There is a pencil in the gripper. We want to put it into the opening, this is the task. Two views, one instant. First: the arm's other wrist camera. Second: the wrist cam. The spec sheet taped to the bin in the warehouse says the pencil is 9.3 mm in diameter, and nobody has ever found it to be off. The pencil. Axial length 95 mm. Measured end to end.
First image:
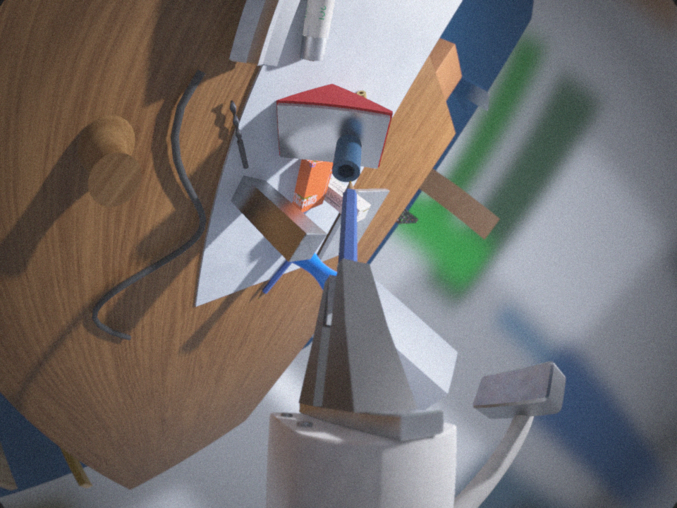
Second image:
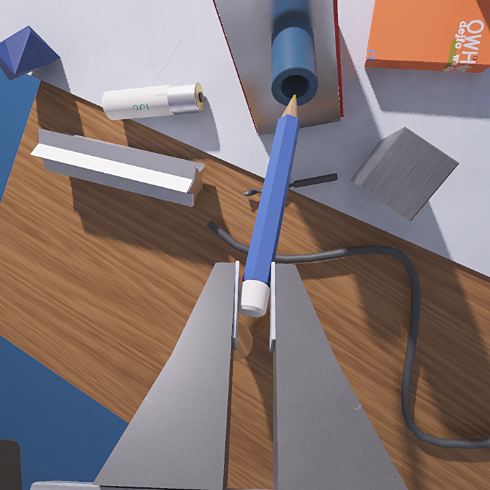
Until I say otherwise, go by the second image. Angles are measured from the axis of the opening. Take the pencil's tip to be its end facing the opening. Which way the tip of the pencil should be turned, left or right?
It should be turned to the left.
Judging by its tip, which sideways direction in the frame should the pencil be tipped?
Left
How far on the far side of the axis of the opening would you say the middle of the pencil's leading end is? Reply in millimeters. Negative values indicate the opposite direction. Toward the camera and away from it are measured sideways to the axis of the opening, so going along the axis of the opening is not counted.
-4
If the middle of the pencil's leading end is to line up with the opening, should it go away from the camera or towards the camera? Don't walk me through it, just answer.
away
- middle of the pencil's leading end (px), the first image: (350, 181)
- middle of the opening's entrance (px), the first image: (345, 172)
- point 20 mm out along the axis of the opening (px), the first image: (343, 191)
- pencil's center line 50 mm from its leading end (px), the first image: (348, 229)
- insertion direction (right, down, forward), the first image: [0.09, -0.84, 0.54]
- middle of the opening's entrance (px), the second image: (294, 88)
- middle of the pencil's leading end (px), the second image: (294, 95)
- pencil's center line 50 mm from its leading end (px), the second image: (274, 192)
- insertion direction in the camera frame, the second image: [0.03, -0.88, 0.47]
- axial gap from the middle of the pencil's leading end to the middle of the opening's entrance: 9 mm
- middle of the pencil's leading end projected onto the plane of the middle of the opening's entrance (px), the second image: (294, 81)
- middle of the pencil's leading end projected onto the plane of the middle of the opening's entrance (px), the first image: (351, 173)
